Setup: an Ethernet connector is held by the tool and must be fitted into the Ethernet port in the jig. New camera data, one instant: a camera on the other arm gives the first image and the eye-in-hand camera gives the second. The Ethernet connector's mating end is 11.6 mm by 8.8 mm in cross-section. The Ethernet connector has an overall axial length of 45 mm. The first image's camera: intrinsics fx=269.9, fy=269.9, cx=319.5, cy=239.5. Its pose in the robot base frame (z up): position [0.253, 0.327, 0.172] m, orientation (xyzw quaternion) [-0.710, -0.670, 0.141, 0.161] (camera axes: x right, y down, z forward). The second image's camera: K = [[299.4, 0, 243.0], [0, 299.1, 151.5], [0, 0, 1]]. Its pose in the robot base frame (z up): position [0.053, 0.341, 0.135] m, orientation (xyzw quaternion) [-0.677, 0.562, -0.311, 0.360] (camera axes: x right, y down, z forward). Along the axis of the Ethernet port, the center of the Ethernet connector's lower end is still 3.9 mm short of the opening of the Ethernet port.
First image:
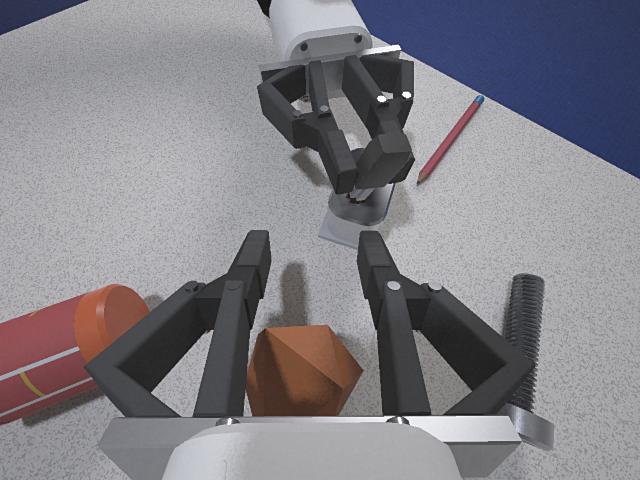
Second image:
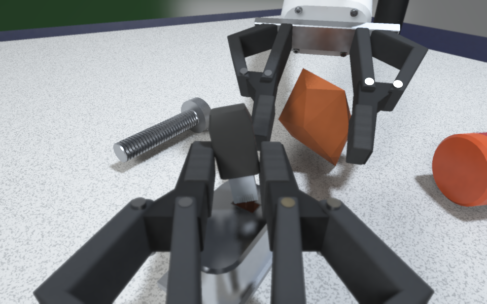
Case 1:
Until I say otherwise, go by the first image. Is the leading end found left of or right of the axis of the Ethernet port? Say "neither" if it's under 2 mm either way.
neither
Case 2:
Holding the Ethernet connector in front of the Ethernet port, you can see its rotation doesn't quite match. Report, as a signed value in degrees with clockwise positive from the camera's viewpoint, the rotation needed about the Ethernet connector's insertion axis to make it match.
+33.9 degrees
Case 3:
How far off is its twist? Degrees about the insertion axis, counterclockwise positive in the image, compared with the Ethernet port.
+33.9
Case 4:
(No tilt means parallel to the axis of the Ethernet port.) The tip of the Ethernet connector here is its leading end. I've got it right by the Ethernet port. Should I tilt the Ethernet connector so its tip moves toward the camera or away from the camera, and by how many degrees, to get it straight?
Tip toward the camera, 1.8°
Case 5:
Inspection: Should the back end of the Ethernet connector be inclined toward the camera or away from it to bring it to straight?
The back end should be inclined 1.8° away from the camera.
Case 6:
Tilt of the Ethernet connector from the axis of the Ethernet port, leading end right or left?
Left
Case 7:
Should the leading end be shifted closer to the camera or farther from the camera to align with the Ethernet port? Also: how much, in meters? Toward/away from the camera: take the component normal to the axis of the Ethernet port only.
0.000 m
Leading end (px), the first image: (357, 192)
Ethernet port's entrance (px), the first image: (356, 195)
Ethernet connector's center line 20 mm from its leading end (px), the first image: (371, 174)
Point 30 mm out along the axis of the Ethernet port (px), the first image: (365, 162)
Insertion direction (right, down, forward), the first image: [-0.01, 0.42, 0.91]
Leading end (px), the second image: (246, 198)
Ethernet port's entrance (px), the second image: (246, 204)
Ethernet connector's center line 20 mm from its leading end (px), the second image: (238, 161)
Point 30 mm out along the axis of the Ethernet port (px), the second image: (247, 153)
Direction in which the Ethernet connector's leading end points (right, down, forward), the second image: [0.18, 0.89, 0.42]
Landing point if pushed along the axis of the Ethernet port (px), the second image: (246, 204)
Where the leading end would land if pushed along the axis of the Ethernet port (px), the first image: (357, 196)
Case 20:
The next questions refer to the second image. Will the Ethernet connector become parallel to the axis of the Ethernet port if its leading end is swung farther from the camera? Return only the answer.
Yes
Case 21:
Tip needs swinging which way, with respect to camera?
Away from the camera.
